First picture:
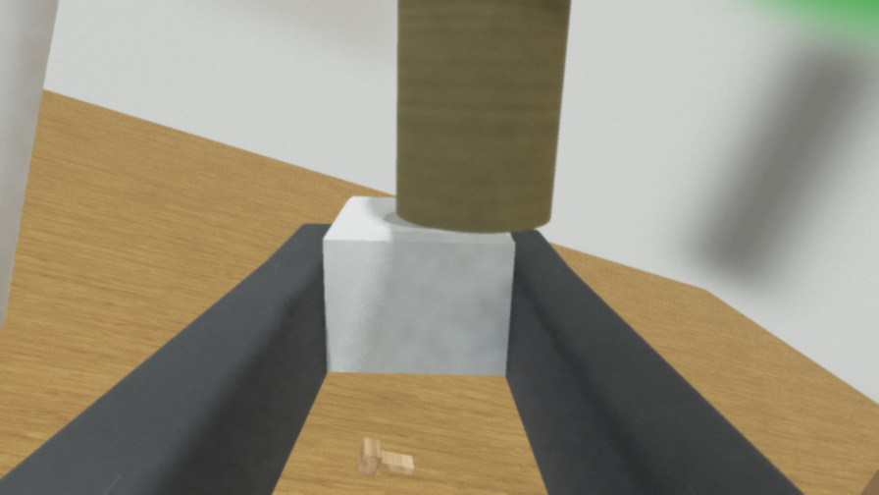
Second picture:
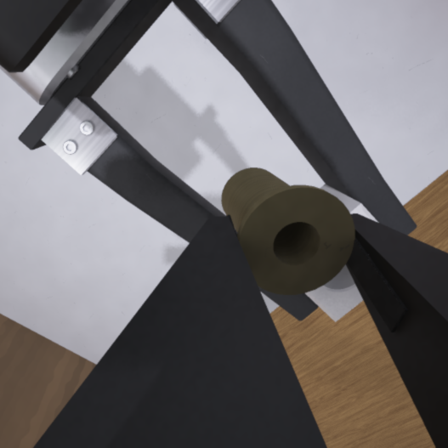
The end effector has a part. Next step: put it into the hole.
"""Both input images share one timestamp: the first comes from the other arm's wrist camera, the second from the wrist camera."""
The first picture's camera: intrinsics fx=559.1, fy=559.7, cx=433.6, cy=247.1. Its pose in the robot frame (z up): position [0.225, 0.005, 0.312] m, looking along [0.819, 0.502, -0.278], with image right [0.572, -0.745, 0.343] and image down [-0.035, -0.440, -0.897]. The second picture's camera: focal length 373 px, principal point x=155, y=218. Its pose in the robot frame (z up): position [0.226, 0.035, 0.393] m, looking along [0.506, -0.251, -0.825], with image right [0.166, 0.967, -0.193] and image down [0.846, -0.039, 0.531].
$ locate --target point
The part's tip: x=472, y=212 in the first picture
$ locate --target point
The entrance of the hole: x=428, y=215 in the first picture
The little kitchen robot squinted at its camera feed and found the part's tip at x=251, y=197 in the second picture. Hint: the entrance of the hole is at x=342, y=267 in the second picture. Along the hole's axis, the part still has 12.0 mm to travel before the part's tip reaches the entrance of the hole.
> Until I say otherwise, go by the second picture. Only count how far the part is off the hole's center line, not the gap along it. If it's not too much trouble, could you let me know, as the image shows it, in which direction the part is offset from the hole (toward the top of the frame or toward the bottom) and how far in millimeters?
Toward the top of the frame, 28.1 mm
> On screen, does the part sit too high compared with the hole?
Yes
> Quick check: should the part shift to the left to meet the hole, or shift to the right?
It should shift to the right.
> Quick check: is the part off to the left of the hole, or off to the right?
It's off to the left.
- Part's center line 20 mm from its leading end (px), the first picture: x=482, y=14
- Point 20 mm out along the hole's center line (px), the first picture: x=431, y=109
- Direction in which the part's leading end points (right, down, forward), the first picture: [-0.03, 0.95, 0.30]
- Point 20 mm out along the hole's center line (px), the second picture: x=377, y=299
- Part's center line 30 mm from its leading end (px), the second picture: x=291, y=238
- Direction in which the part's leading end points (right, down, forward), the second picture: [-0.03, -0.33, 0.94]
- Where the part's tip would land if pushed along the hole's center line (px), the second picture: x=240, y=186
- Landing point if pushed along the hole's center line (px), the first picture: x=467, y=313
